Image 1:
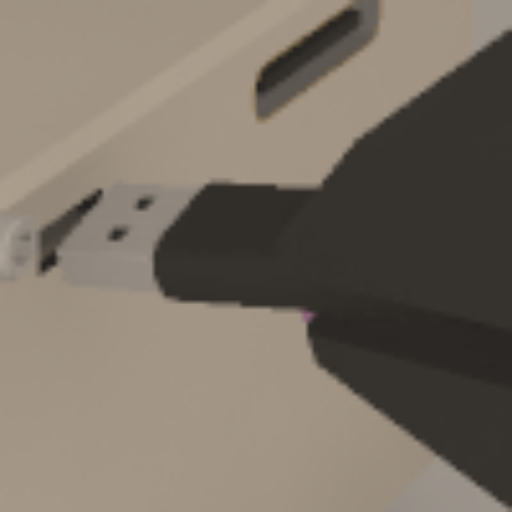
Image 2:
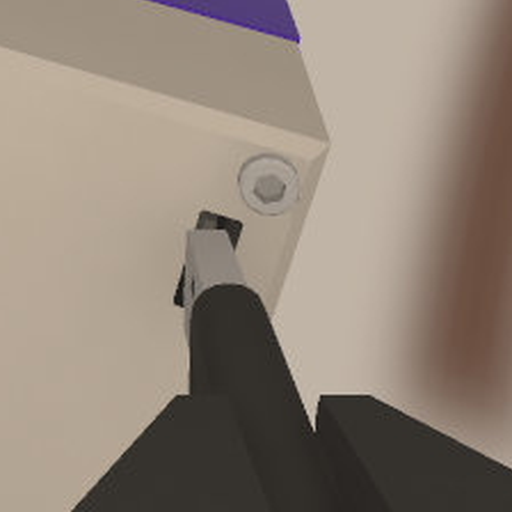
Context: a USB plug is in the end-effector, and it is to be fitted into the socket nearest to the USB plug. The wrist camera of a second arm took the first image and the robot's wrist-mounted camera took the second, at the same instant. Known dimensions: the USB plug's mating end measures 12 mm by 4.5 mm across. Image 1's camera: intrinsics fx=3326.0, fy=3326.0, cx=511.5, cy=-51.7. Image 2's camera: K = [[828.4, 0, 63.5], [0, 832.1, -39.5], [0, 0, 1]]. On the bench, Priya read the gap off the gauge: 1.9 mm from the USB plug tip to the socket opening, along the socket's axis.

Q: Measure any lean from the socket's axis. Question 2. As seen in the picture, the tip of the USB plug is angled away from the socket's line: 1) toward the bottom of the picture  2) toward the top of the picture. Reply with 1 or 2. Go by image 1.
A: 1
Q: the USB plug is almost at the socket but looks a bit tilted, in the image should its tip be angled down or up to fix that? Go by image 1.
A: its tip should be angled up.
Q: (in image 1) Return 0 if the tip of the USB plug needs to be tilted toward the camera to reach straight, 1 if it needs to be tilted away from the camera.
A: 0
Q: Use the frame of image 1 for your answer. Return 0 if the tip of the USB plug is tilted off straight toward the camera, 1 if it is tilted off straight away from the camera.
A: 1
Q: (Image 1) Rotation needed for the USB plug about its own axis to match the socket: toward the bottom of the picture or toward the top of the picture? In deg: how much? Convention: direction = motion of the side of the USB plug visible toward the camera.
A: up, 13.6°
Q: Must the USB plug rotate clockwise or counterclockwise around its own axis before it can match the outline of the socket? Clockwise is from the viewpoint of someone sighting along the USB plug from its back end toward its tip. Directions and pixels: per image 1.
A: clockwise
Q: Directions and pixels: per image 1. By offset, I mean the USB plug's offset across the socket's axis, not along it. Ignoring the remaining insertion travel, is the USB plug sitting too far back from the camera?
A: Yes.
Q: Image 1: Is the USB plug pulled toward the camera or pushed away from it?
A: pushed
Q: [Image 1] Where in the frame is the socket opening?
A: [70, 231]
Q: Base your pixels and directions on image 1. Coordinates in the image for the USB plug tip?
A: [90, 233]
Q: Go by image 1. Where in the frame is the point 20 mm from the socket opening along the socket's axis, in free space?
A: [243, 272]
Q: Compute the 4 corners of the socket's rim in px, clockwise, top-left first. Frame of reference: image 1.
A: [36, 233], [102, 186], [103, 230], [37, 277]
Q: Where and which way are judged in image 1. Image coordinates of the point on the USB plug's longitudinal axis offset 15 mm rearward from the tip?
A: [214, 242]
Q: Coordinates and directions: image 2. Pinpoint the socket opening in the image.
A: [207, 264]
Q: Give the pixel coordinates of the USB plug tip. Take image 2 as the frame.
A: [204, 278]
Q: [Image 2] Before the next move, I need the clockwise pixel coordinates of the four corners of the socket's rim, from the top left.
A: [200, 208], [244, 222], [213, 317], [171, 304]
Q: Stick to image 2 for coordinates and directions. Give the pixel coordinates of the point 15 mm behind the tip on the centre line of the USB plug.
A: [231, 369]
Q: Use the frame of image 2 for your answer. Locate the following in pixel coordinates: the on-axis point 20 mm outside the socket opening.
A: [205, 383]
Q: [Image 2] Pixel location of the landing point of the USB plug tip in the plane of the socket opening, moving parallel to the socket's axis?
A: [204, 269]
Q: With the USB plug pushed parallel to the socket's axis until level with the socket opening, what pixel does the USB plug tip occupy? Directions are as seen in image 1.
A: [74, 229]
